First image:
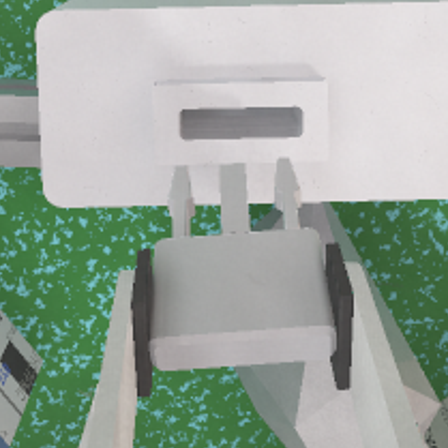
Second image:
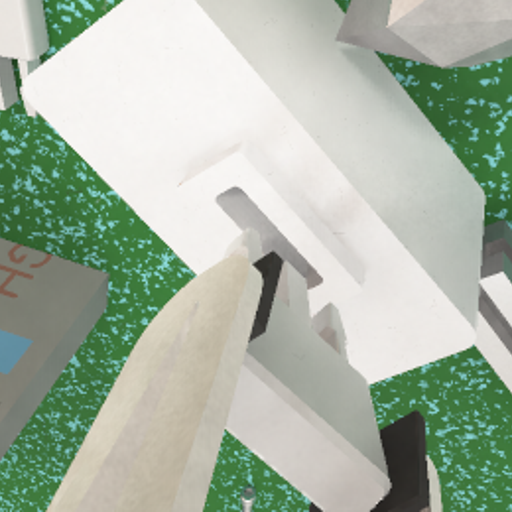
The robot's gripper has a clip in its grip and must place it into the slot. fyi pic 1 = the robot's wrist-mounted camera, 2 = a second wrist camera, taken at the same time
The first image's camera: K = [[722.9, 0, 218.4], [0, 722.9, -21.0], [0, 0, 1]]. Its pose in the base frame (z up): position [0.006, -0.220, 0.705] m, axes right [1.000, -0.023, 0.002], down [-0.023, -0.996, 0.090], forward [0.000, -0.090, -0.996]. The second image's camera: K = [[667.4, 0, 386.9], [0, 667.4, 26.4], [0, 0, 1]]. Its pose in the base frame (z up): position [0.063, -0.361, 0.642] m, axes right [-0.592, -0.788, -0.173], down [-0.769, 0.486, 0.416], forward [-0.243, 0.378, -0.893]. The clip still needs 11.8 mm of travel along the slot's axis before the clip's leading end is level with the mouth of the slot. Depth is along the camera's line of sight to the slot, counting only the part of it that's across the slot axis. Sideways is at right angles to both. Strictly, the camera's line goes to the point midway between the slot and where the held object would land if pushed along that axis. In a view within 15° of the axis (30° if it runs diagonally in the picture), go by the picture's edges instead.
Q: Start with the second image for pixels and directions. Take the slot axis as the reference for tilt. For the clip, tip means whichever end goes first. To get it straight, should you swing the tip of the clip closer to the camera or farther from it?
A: closer
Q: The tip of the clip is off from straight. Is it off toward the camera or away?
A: away
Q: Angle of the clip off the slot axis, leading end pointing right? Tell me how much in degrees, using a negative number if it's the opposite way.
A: -12.4
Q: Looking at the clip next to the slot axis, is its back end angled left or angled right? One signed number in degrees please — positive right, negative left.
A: 12.4
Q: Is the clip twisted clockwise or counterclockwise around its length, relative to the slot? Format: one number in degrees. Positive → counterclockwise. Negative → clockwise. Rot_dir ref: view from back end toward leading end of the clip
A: 3.9
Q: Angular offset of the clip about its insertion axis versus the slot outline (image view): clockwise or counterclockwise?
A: counterclockwise
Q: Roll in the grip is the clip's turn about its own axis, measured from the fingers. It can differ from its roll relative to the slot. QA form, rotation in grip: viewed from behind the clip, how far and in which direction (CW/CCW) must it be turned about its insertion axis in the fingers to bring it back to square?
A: 4.1° CW
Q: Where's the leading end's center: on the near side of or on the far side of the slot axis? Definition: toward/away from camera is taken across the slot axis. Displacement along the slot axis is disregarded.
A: Near side
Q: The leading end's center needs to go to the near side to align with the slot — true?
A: No
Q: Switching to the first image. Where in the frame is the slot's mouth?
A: [240, 123]
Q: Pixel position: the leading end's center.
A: [233, 171]
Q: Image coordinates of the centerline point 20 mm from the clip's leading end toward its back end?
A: [237, 249]
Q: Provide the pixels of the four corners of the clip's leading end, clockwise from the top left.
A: [174, 166], [289, 157], [290, 177], [177, 186]
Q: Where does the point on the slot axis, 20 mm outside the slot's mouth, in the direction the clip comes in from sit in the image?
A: [244, 151]
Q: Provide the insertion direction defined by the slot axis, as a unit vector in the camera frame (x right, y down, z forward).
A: [0.00, -0.09, 1.00]
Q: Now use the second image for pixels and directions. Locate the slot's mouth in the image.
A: [270, 240]
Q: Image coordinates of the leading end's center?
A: [284, 279]
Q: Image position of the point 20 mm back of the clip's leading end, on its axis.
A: [288, 345]
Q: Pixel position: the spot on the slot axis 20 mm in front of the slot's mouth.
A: [233, 319]
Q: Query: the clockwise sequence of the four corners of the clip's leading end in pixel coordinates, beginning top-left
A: [225, 247], [250, 225], [339, 310], [316, 331]
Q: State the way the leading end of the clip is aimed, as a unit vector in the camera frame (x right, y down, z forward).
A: [-0.18, -0.15, 0.97]
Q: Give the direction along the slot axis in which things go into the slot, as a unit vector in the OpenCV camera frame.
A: [0.17, -0.42, 0.89]
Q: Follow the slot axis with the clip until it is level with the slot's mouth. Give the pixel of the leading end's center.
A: [302, 235]
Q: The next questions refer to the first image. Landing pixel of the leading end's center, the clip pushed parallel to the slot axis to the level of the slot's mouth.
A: [231, 153]
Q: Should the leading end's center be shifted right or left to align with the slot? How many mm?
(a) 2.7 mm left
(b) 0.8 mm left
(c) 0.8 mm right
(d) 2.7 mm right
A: d
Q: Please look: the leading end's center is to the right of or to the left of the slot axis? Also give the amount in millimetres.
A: 2.7 mm left
